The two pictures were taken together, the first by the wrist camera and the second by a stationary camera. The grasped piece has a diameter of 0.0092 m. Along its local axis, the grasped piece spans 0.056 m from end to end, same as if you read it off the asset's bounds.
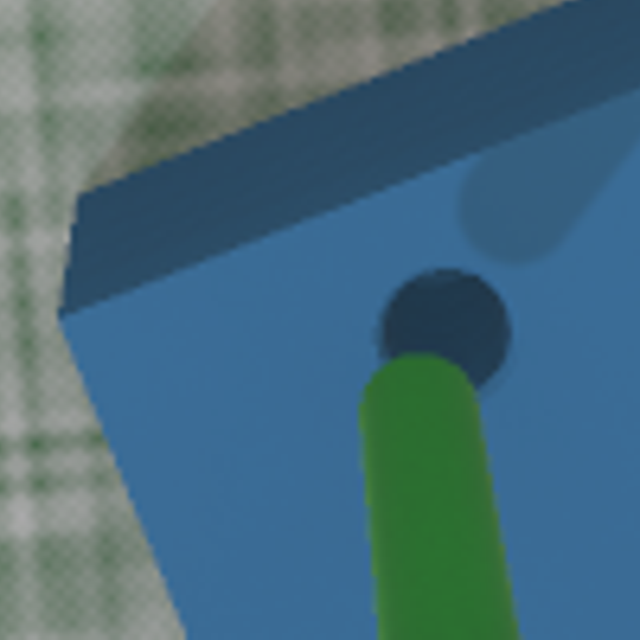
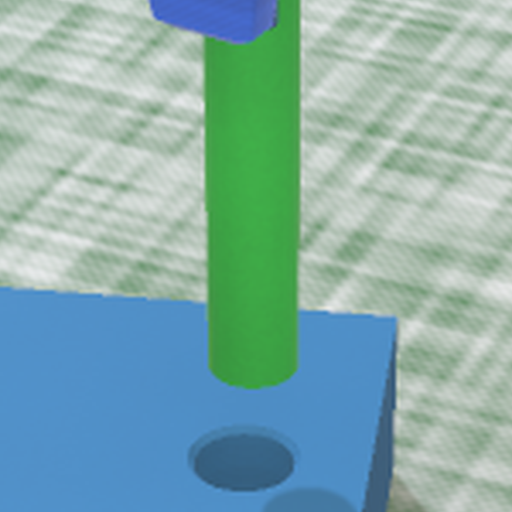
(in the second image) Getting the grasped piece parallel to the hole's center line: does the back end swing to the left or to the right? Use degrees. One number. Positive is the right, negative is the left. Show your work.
Tip at (253, 362)
30 mm back along its center line: (252, 102)
If it were straight, that would be at (253, 101)
The difference has a component of 1.1 px to the left
At about 10.51 px/mm, that's 1.1 / 10.51 = 0.1 mm
Its back end leans asin(0.1 / 30) = 0° that way
So: 0

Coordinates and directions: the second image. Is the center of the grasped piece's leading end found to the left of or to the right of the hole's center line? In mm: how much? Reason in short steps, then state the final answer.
Tip at (253, 362), hole at (244, 457)
Gap along the axis ≈ 9.7 mm
Pushed straight in, it lands at (253, 441)
Its miss has a component of 9.4 px to the right
Scale that way ≈ 9.8 px/mm
Offset = 9.4 / 9.8 = 1.0 mm
So: right, 1.0 mm

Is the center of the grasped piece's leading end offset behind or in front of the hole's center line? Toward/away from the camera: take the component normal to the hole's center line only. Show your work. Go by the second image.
The second image: tip at (253, 362), hole at (244, 457)
The first image: tip at (419, 413), hole at (448, 336)
Let g be the gap along the axis, d the offset away from the second image's camera, and s the offset to the right in the second image
s ≈ 1.0 mm
In the second image it looks 9.5 mm out along the axis: 0.81 g + 0.58 d = 9.5
In the first image it looks -3.1 mm across the axis (right is positive): -0.93 d - 0.36 s = -3.1
Solving: g = 9.6 mm, d = 2.9 mm
So: behind

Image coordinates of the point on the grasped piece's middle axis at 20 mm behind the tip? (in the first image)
(441, 583)

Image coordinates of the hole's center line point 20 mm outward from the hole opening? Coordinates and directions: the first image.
(471, 487)

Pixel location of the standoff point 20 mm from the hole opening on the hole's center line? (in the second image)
(243, 291)

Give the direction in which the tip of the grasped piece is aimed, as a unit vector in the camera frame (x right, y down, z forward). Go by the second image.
[-0.01, 0.84, 0.55]

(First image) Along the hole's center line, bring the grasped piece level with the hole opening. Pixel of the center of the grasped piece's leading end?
(410, 344)
